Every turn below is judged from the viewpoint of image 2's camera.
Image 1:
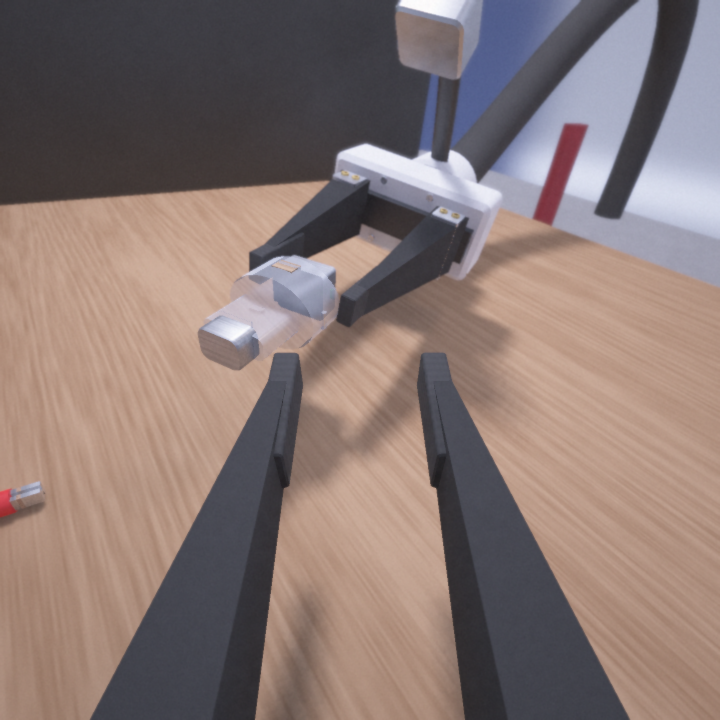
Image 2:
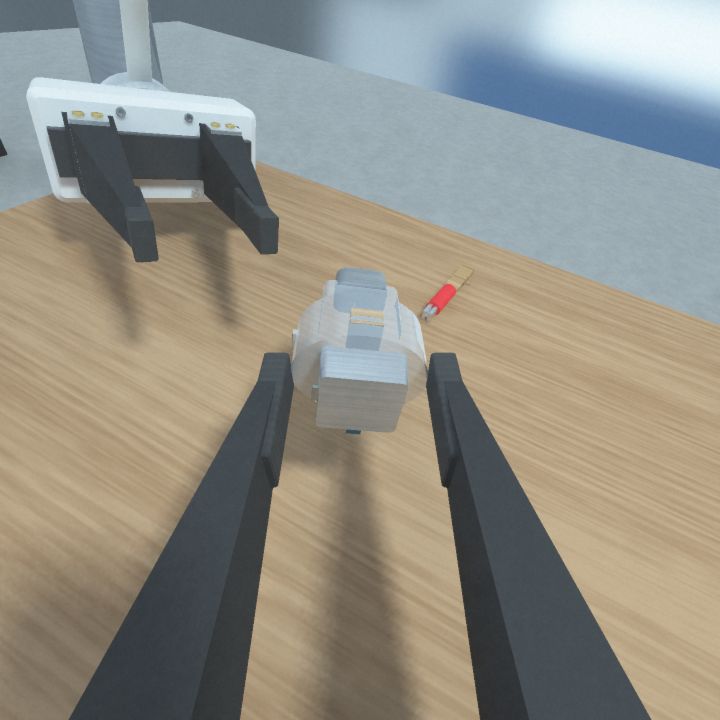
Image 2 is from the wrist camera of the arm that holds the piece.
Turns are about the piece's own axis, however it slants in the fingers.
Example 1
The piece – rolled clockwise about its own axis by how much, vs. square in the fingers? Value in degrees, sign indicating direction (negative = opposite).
8
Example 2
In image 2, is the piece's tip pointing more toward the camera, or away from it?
away
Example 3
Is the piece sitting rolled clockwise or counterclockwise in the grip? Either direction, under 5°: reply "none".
clockwise
